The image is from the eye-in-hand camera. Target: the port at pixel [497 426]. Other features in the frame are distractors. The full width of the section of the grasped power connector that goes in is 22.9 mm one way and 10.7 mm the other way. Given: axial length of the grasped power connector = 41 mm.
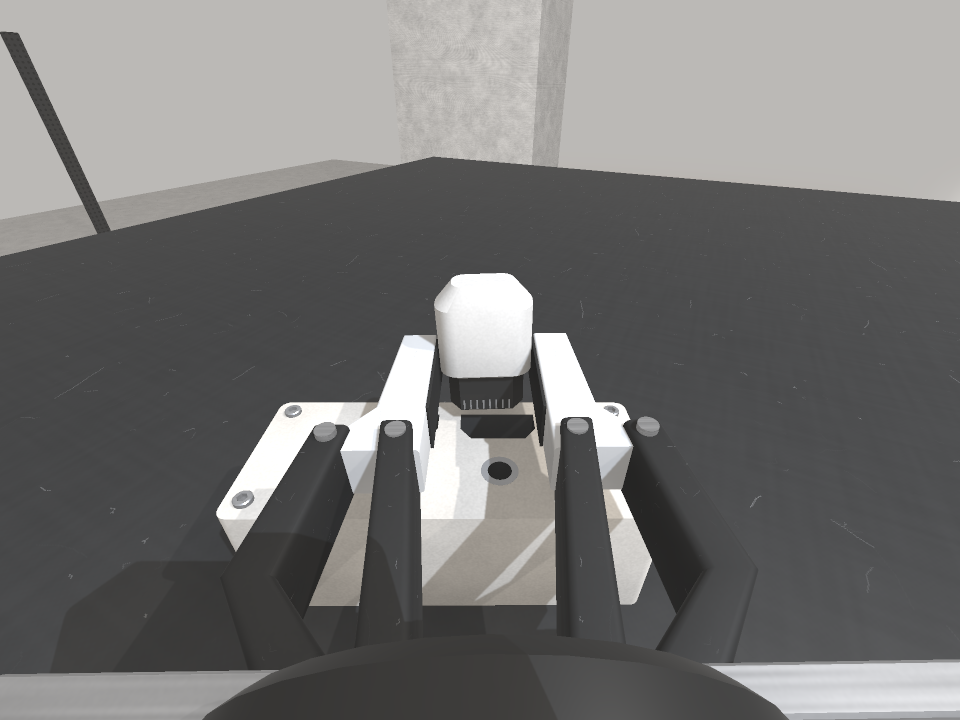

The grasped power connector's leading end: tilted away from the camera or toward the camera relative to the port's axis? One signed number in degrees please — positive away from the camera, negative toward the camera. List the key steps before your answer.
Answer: If it were straight, the grasped power connector would be seen about 52° from end-on
It's seen about 51° from end-on
Its top leans 52 - 51 = 1° toward the camera, so its leading end points away from the camera
Answer: 1

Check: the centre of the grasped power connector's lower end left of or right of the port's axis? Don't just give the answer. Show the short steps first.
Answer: Leading end at (486, 398), port at (497, 426)
Gap along the axis ≈ 5.6 mm
Pushed straight in, it lands at (486, 412)
Its miss has a component of 11.2 px left
Scale that way ≈ 3.1 px/mm
Offset = 11.2 / 3.1 = 3.6 mm
Answer: left

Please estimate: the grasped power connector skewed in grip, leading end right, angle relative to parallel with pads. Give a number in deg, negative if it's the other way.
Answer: 1

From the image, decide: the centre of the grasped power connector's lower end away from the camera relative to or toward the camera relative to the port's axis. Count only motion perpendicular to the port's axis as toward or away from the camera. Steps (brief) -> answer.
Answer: Leading end at (486, 398), port at (497, 426)
Gap along the axis ≈ 5.6 mm
Pushed straight in, it lands at (486, 412)
Its miss has a component of 13.6 px away from the camera
Scale that way ≈ 2.04 px/mm
Offset = 13.6 / 2.04 = 6.7 mm
Answer: away
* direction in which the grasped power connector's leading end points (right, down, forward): [0.03, 0.83, 0.56]
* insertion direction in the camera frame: [-0.01, 0.84, 0.55]
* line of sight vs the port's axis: 48°
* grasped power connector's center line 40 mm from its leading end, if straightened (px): (488, 281)
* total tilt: 2°
